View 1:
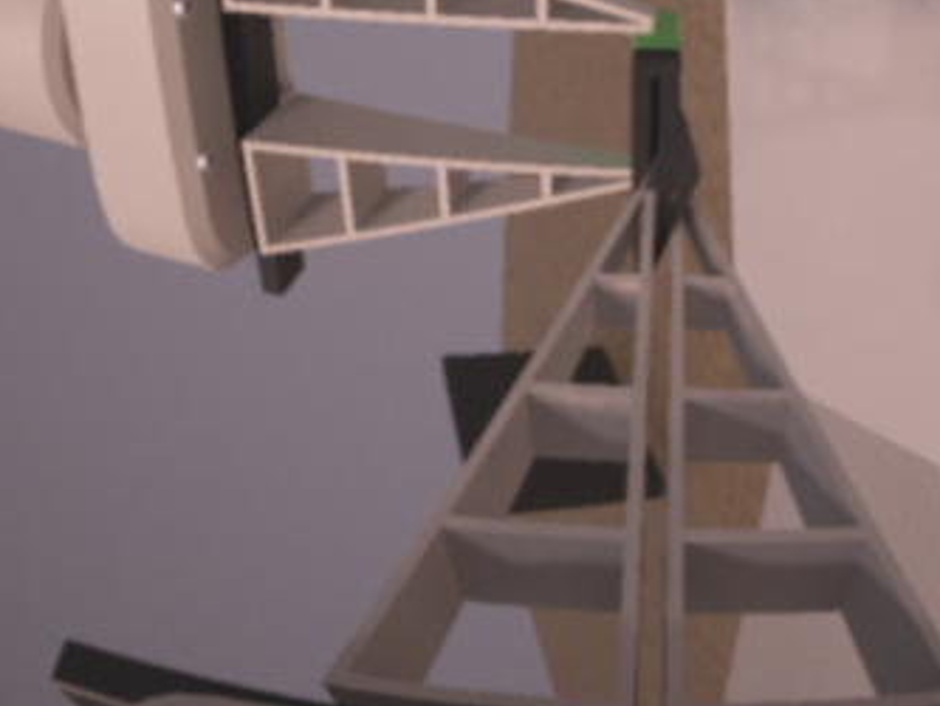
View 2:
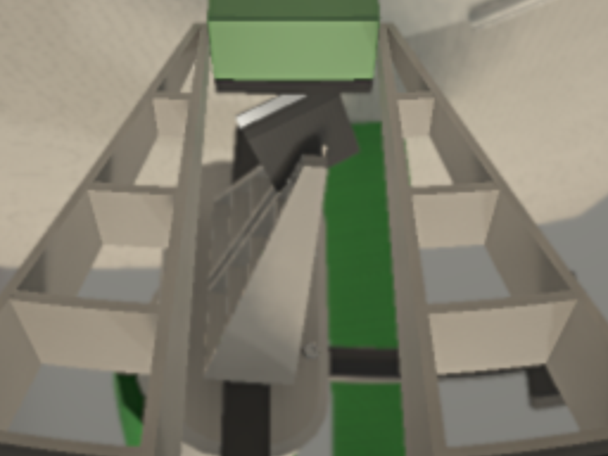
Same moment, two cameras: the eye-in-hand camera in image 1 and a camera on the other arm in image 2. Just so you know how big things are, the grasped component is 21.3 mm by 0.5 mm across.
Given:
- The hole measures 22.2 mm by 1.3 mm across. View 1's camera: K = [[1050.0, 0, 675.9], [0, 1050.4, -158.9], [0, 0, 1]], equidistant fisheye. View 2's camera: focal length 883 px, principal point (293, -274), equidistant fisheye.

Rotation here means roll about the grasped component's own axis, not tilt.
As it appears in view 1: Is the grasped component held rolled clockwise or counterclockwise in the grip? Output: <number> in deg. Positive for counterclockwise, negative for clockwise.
-23
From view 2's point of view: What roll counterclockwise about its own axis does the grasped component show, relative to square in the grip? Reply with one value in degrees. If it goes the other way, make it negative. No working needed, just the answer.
23
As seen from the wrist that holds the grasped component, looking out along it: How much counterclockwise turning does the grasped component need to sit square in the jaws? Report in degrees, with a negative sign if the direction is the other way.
23
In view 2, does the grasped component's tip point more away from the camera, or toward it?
toward
